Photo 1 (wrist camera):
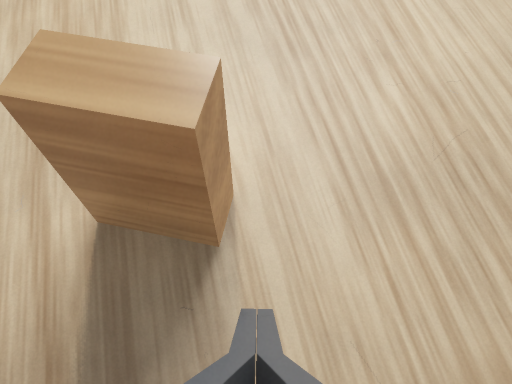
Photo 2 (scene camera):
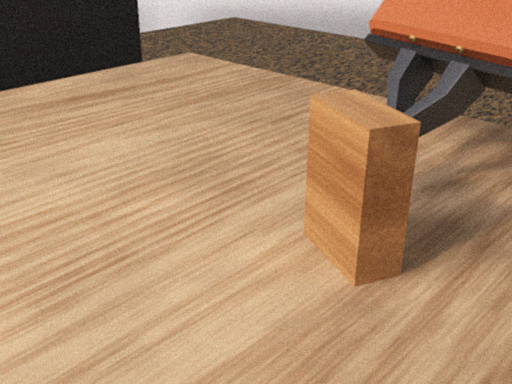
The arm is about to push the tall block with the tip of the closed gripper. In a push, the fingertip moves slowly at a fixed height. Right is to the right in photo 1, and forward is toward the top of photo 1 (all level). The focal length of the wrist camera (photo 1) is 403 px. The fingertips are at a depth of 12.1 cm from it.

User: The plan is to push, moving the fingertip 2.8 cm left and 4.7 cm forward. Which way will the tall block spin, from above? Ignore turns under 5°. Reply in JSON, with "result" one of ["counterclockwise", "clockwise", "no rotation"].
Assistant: {"result": "counterclockwise"}

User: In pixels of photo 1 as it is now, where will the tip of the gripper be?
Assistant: (176, 199)

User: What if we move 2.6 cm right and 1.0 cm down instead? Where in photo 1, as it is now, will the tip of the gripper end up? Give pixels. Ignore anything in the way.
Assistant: (336, 341)

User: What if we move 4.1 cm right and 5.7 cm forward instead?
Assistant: (368, 174)

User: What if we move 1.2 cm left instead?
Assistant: (217, 337)

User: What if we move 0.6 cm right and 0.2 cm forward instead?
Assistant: (275, 331)

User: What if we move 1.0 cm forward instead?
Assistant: (256, 304)

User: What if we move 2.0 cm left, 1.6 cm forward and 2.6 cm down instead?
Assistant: (201, 304)

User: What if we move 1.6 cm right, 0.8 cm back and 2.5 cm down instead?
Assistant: (302, 374)
